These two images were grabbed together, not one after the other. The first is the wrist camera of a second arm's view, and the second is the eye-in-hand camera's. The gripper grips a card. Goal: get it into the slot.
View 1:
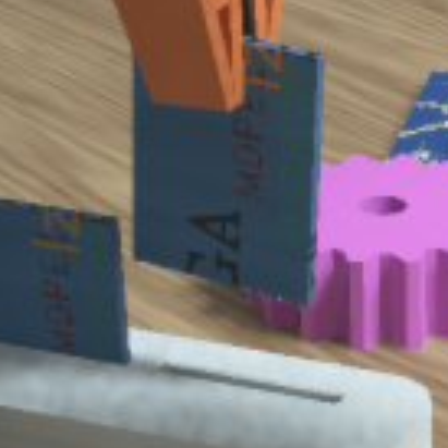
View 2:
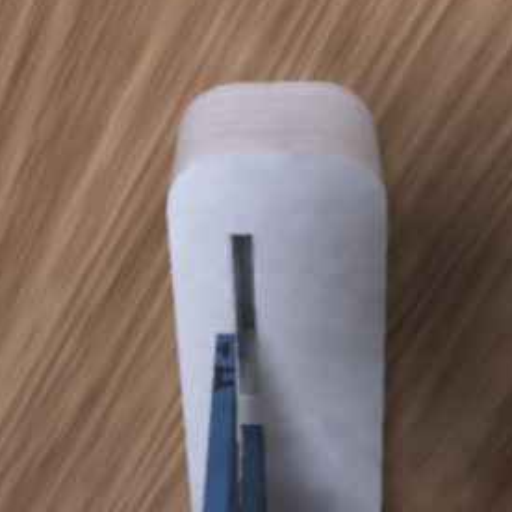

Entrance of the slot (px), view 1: (251, 382)
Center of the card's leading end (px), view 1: (222, 280)
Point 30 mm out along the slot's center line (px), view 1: (238, 157)
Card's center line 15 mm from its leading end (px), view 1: (225, 168)
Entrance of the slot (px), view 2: (245, 320)
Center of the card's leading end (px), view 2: (228, 422)
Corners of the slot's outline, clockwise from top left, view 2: (230, 236), (252, 236), (259, 396), (239, 397)
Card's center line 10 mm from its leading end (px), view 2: (224, 487)
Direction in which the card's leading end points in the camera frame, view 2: [-0.01, -0.38, 0.93]
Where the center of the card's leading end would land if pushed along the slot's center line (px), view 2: (232, 346)
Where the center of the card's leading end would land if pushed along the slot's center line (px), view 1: (228, 371)
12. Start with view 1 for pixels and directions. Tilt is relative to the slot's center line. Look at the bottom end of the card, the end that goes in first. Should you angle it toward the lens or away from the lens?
toward
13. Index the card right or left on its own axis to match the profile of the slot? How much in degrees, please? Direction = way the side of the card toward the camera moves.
1.3° right
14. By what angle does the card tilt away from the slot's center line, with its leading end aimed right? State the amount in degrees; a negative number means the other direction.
-4.1
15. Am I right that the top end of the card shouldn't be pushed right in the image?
Yes
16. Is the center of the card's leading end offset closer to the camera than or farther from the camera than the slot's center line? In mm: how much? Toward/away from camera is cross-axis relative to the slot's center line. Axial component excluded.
3 mm farther
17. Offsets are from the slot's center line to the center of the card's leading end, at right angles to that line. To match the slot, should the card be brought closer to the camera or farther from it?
Closer
